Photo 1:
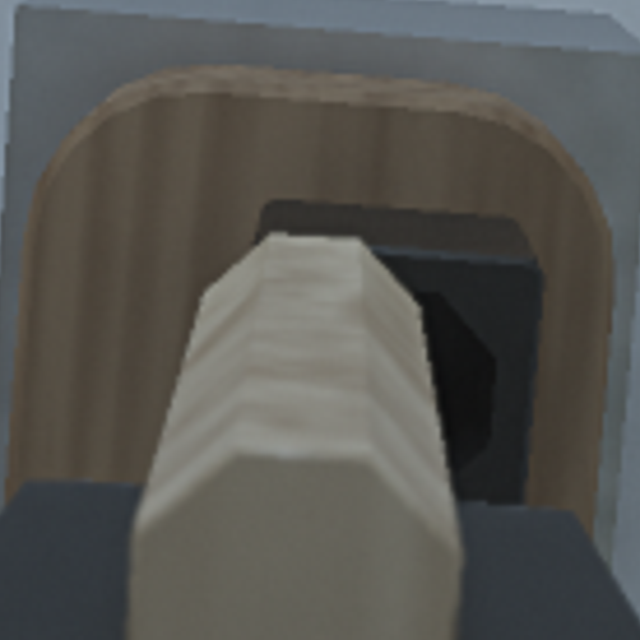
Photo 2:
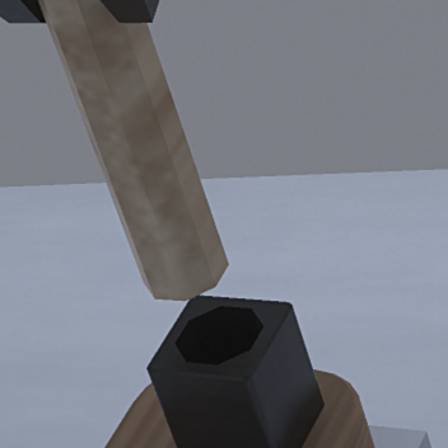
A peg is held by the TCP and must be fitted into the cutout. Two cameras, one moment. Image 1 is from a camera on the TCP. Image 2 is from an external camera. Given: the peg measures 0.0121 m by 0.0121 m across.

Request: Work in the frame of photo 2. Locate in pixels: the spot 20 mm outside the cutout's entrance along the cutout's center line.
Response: [181, 229]
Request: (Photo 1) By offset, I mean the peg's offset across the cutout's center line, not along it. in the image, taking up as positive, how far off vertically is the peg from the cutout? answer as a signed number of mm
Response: +4.4 mm
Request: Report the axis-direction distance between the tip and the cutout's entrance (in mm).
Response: 7.8
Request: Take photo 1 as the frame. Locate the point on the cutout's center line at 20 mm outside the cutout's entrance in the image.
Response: [393, 462]
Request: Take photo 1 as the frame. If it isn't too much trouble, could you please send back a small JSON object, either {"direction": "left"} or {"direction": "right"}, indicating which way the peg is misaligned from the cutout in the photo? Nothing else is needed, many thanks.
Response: {"direction": "left"}
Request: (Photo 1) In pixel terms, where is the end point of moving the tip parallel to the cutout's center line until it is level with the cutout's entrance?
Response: [309, 320]
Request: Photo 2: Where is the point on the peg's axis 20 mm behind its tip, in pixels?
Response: [148, 166]
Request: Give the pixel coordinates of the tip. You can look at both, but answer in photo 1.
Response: [308, 342]
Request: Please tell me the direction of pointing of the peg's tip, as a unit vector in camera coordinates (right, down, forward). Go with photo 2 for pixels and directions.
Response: [0.27, 0.76, 0.60]
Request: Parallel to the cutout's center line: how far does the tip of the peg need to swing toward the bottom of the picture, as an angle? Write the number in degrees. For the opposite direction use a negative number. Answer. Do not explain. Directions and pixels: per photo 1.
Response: 0
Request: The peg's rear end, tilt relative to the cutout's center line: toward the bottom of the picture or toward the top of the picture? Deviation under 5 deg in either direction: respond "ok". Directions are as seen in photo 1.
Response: ok
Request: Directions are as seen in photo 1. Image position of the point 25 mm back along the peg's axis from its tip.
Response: [303, 425]
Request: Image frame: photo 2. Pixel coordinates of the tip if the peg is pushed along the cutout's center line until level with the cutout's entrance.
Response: [200, 314]
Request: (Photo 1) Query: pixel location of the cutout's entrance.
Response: [387, 394]
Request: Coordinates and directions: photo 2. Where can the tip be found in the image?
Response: [186, 274]
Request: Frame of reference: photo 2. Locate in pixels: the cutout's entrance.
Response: [219, 334]
